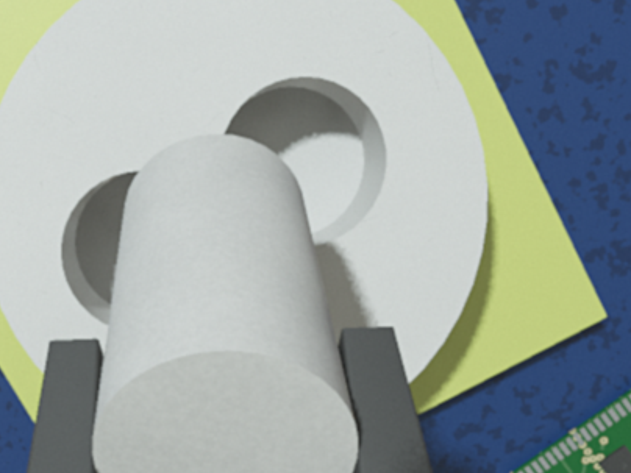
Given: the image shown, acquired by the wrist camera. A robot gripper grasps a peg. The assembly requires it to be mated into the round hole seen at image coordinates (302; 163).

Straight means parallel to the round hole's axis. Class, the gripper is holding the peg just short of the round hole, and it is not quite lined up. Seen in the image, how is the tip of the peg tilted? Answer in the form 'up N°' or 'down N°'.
up 25°
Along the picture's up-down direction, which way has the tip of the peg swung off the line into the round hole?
Upward
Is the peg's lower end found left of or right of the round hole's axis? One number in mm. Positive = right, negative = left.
-18.1
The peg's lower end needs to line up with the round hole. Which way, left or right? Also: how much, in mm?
18.1 mm right
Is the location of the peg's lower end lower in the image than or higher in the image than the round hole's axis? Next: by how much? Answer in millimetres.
9.1 mm lower
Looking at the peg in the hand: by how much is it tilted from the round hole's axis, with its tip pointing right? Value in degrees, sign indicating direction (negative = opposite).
0
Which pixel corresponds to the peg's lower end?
[214, 218]
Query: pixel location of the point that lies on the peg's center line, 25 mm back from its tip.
[217, 304]
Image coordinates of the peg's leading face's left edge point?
[124, 218]
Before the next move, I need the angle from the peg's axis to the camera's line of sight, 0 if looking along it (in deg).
29
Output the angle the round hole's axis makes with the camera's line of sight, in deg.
8
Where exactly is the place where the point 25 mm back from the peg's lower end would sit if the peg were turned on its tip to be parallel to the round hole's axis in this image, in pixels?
[219, 230]
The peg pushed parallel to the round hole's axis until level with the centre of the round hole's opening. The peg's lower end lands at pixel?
[209, 209]
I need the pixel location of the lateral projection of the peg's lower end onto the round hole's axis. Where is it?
[326, 163]
